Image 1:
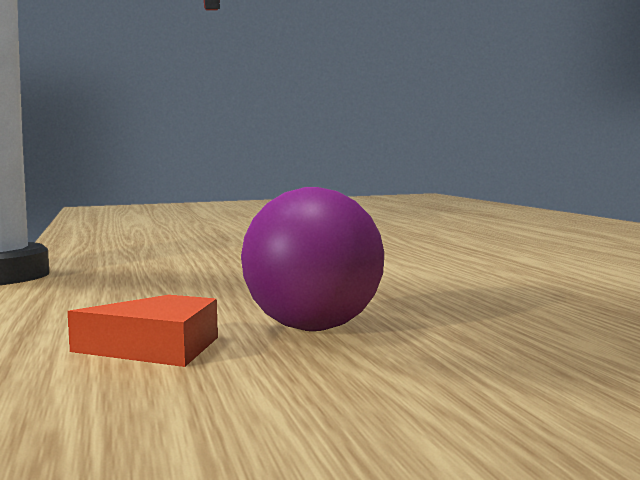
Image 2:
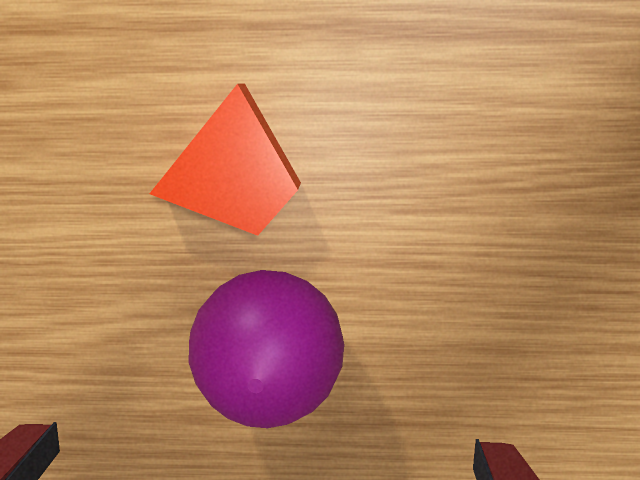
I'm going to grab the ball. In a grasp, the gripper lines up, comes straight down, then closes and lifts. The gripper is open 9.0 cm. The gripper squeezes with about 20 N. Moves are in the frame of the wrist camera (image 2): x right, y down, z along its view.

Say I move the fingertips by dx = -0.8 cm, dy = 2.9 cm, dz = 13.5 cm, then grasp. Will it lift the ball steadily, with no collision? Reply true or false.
false

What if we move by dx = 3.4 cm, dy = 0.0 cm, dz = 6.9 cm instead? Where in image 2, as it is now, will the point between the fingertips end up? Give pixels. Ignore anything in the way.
(384, 372)
